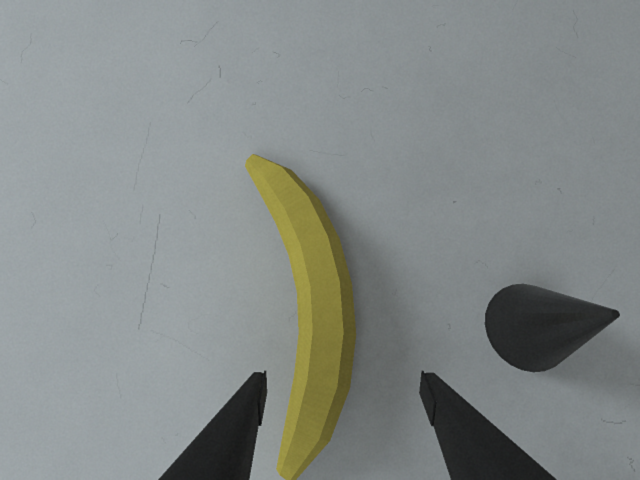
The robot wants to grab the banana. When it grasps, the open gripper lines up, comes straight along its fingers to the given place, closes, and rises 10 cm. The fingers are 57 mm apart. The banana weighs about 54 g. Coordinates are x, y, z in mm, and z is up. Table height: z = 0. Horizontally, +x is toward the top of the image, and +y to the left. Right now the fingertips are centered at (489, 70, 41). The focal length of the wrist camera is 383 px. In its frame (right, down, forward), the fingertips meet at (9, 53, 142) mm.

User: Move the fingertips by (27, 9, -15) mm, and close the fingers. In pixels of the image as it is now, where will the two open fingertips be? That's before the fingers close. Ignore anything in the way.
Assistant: (254, 311) and (386, 312)

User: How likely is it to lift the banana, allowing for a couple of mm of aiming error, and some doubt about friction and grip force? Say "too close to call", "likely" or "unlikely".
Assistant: unlikely

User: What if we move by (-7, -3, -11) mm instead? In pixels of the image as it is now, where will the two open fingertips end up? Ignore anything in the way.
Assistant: (277, 399) and (421, 399)
